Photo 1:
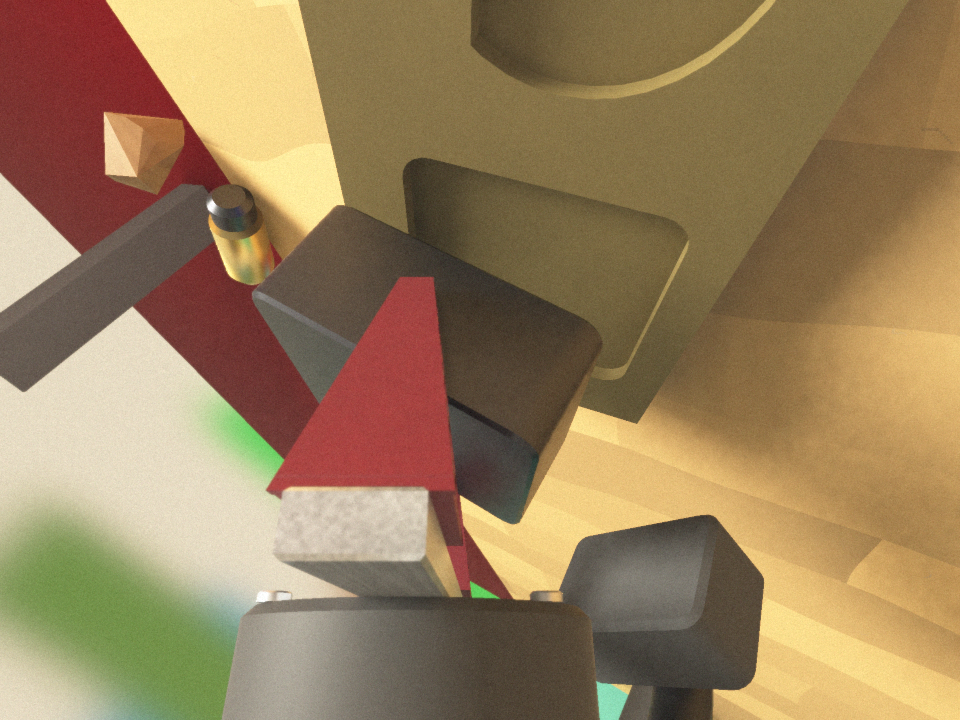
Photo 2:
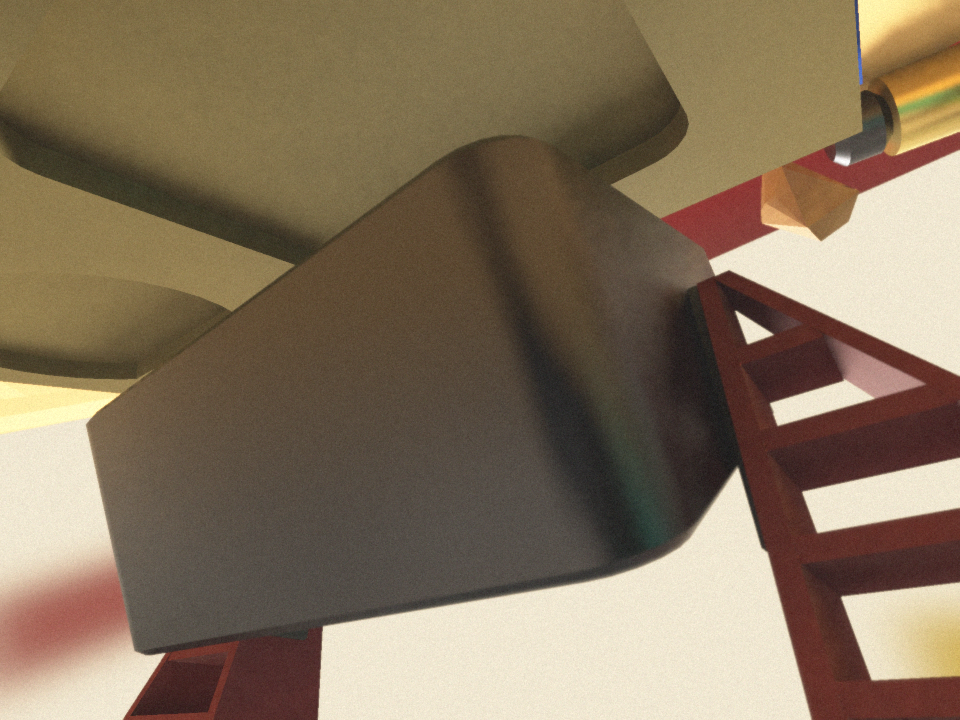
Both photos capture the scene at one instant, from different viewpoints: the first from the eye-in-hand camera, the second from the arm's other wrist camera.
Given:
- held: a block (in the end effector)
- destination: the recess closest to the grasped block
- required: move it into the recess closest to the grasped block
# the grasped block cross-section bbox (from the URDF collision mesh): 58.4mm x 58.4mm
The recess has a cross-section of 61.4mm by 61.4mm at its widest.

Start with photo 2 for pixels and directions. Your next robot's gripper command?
Tilt the block's tail end 11 degrees to the left and 6 degrees toward the viewer, pivoting on its leading end. Move the block 4.3 mm to the left and 8.1 mm toward the viewer. Then guide it straight in.
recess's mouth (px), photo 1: (527, 287)
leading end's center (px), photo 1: (464, 338)
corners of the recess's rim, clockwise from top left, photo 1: (399, 150), (699, 225), (619, 385), (418, 325)
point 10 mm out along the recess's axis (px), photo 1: (515, 317)
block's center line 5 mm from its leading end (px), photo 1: (452, 355)
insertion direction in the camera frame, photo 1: [0.32, -0.80, 0.51]
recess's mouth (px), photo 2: (377, 144)
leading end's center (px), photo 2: (432, 325)
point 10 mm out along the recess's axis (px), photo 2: (384, 215)
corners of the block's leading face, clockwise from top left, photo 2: (79, 424), (497, 115), (701, 250), (414, 384)
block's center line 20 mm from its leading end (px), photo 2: (484, 480)
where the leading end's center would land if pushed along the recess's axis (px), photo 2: (415, 182)
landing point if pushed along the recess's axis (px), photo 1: (492, 272)
